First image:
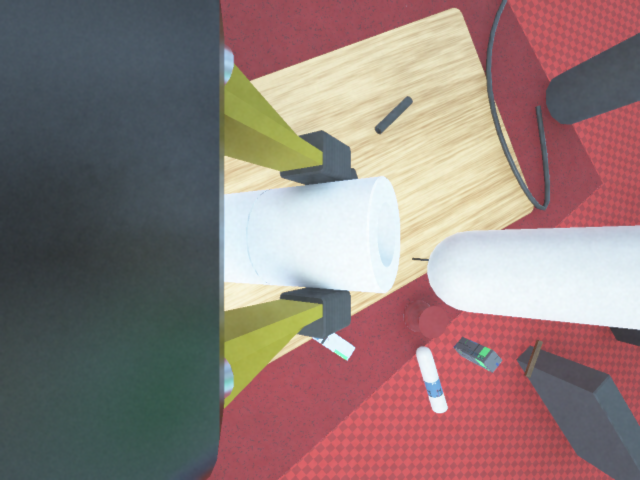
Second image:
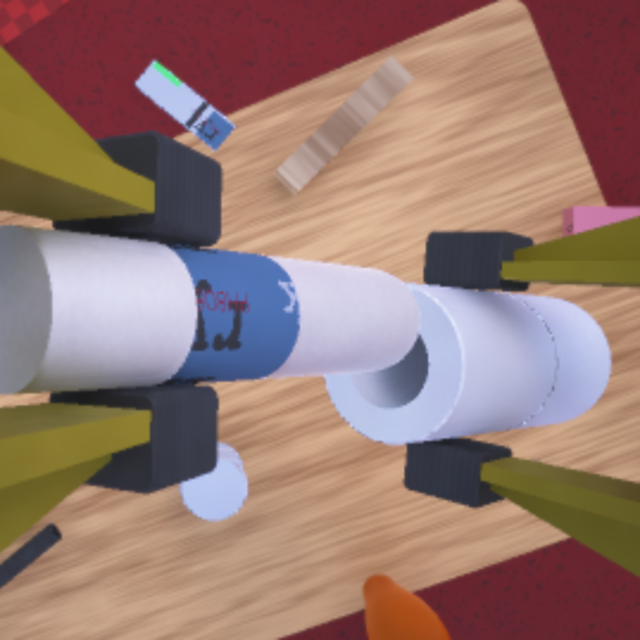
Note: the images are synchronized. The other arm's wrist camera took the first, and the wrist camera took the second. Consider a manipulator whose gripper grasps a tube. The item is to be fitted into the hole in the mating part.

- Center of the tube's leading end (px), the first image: [429, 269]
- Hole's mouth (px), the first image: [387, 234]
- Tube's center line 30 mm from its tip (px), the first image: [608, 275]
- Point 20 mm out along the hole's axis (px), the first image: [469, 233]
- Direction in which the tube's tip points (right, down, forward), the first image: [-0.83, 0.01, 0.56]
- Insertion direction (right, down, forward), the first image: [-0.88, 0.01, 0.48]
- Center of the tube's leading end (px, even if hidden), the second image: [390, 321]
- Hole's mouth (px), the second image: [386, 362]
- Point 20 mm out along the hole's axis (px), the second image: [318, 363]
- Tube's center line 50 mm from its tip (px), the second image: [188, 315]
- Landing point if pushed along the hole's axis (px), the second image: [428, 322]
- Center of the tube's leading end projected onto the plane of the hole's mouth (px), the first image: [378, 267]
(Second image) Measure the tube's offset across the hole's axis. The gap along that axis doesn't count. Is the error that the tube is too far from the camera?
No
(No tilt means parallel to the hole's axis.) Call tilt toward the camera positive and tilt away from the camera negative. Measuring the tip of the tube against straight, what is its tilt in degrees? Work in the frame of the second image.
-5°
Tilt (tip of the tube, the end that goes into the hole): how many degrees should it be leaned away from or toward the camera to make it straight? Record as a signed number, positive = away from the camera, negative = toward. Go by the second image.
-5°
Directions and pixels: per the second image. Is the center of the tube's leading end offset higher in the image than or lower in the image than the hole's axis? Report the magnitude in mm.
Higher, 7.6 mm
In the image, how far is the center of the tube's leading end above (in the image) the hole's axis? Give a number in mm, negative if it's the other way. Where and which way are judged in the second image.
7.6
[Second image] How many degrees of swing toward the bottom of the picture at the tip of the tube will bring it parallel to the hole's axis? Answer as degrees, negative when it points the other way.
1
